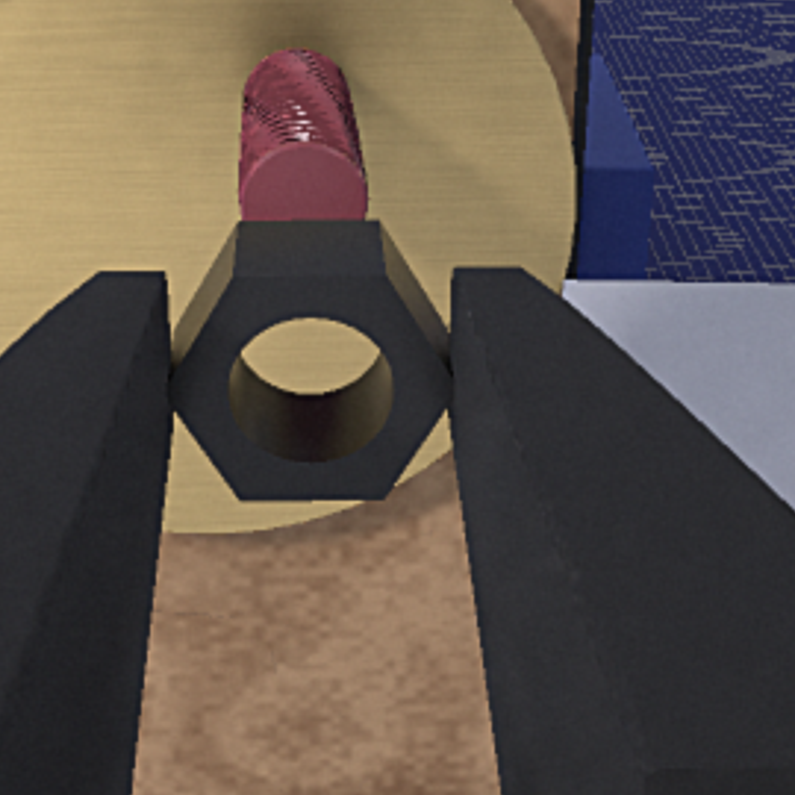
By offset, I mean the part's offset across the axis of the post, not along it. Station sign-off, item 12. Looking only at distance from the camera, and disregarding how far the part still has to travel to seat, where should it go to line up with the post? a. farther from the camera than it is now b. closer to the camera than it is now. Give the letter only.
b
